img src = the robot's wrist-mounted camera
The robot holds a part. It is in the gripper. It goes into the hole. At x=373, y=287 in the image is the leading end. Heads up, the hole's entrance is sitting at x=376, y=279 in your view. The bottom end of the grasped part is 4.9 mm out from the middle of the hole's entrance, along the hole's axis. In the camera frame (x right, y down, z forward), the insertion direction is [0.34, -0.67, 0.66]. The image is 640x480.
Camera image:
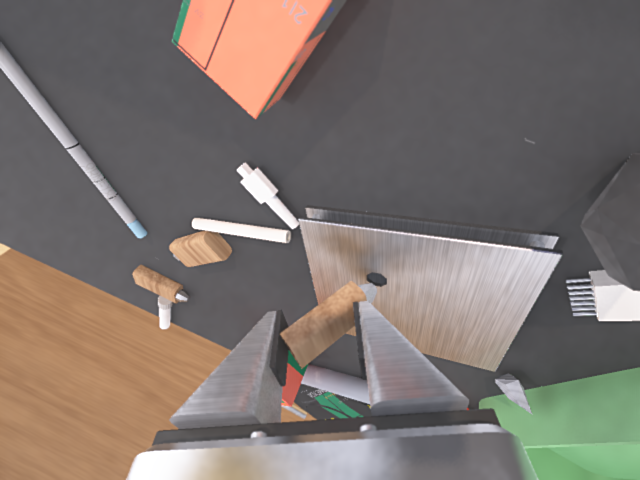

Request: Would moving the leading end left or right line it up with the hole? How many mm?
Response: right, 0.4 mm
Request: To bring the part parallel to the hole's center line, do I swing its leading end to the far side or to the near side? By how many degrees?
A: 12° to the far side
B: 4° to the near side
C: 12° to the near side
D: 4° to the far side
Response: A
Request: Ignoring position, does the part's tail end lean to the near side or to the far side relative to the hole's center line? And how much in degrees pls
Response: far side, 12°
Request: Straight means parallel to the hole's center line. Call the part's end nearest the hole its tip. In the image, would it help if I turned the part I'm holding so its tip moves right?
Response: No
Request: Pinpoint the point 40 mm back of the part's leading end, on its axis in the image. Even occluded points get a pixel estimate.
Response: x=308, y=338
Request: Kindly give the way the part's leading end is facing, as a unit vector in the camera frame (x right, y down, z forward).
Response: [0.79, -0.53, 0.31]
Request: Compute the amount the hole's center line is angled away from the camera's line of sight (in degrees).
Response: 51°
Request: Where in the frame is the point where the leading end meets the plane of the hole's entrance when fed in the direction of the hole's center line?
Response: x=375, y=279
